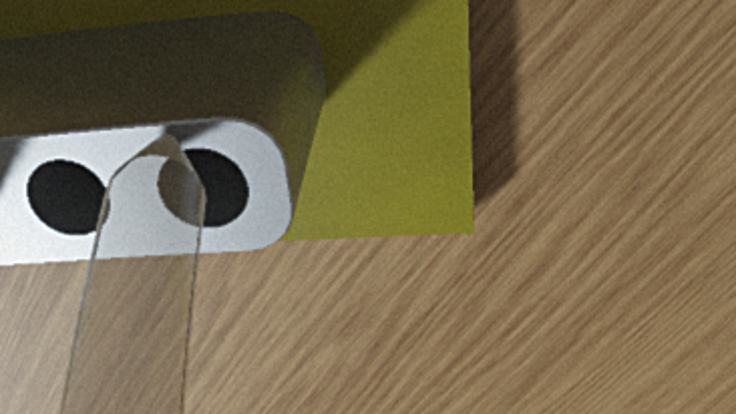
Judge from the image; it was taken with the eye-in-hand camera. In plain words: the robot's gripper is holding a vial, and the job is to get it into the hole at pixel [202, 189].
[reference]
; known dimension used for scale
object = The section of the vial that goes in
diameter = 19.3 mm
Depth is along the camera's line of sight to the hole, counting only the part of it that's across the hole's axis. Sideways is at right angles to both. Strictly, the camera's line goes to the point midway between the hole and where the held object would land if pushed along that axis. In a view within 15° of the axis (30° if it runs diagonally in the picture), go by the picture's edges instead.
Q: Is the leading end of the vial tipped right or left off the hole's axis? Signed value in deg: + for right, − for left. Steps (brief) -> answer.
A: Leading end at [166, 143]
50 mm back along its center line: [134, 322]
If it were straight, that would be at [93, 302]
The difference has a component of 45.6 px right
At about 6.01 px/mm, that's 45.6 / 6.01 = 7.6 mm
Its tail end leans asin(7.6 / 50) = 9° that way, so its leading end points left
Final answer: -9
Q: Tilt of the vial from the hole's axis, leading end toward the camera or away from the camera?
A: toward
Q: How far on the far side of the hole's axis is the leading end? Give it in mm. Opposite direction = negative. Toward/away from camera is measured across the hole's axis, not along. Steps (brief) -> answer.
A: Leading end at [166, 143], hole at [202, 189]
Gap along the axis ≈ 0.5 mm
Pushed straight in, it lands at [167, 142]
Its miss has a component of 28.1 px toward the camera
Scale that way ≈ 4.06 px/mm
Offset = 28.1 / 4.06 = 6.9 mm
Final answer: -6.9
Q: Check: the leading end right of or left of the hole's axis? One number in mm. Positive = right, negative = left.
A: -10.8
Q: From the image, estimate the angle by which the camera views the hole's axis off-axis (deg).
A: 35°
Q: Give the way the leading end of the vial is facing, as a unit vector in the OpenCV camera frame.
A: [-0.19, -0.73, 0.66]
